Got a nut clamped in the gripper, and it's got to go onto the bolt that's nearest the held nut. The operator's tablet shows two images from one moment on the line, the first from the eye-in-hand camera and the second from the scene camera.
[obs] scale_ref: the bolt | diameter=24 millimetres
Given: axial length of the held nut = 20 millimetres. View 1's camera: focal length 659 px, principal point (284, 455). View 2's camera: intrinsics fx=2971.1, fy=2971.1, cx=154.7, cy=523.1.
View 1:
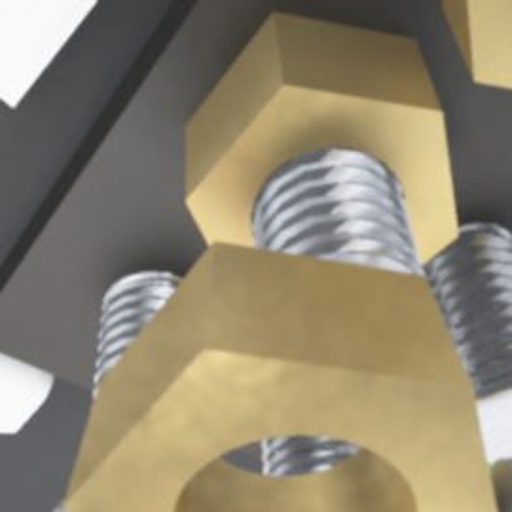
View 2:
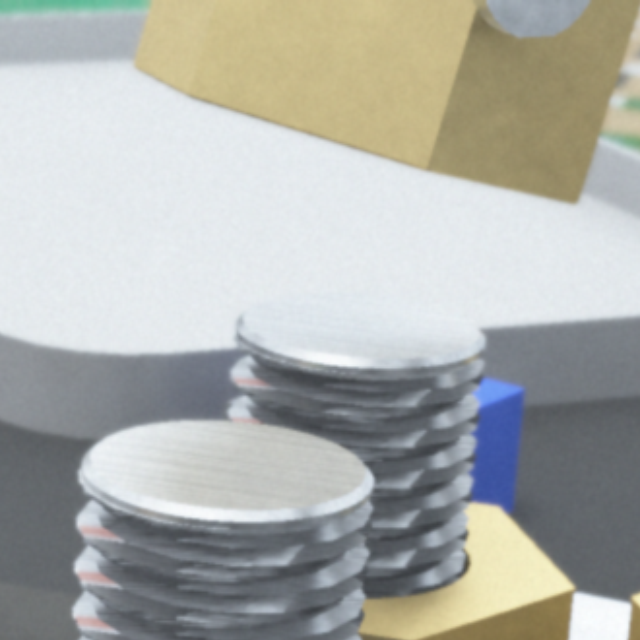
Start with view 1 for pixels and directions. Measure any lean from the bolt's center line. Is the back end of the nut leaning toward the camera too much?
Yes
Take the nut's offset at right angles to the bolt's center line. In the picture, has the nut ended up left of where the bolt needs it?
Yes
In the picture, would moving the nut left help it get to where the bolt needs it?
No
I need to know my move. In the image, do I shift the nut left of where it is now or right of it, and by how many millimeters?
Right of it, 9.0 mm
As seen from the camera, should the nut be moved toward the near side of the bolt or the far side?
far
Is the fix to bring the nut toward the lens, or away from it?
Away from the lens, 3.8 mm.
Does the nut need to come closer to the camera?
No.
